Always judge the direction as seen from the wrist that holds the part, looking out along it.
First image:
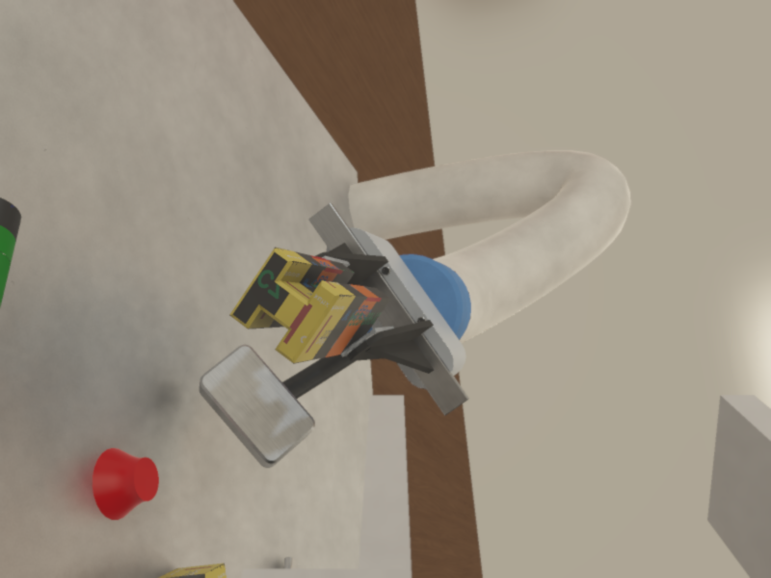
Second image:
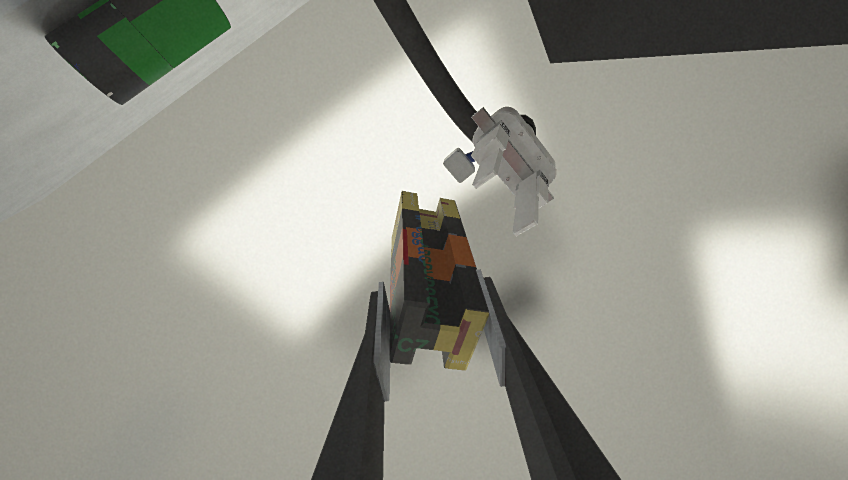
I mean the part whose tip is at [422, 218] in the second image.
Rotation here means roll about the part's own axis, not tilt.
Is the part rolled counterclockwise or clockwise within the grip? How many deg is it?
Clockwise, 19 deg
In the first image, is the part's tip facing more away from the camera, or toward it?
Toward
